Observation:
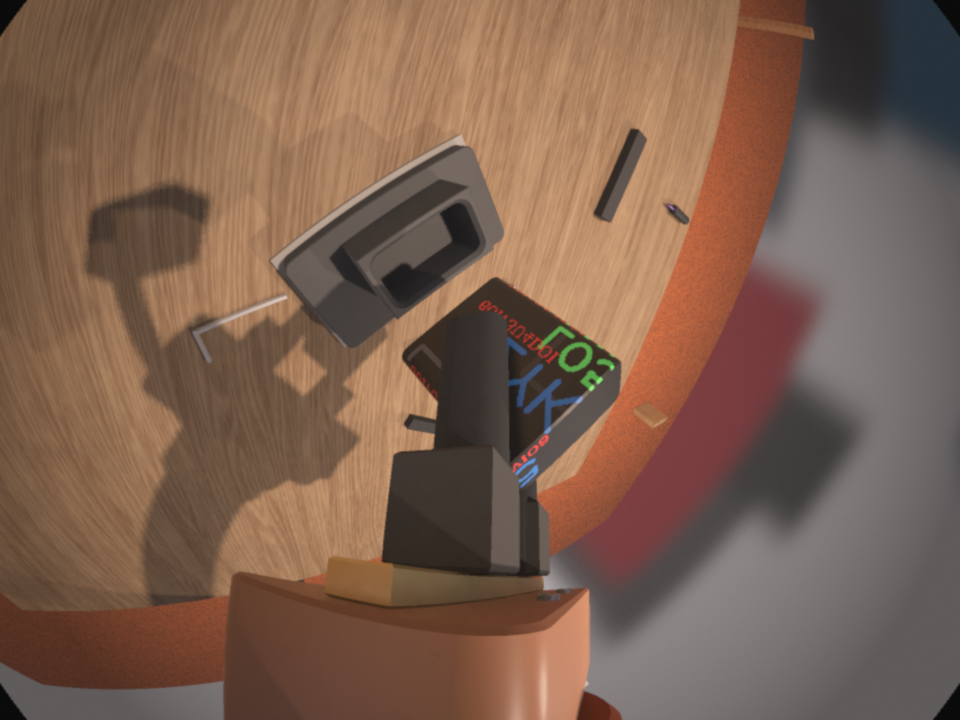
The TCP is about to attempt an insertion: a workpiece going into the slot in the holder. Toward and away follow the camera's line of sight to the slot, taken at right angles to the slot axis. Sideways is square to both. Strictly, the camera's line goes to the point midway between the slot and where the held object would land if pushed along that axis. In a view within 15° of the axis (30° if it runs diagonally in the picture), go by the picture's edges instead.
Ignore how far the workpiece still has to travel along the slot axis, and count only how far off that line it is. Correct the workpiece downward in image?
No
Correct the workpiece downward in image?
No
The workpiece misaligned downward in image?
Yes
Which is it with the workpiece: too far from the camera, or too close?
Too far from the camera, 10.5 mm.
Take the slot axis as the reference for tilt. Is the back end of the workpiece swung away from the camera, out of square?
Yes
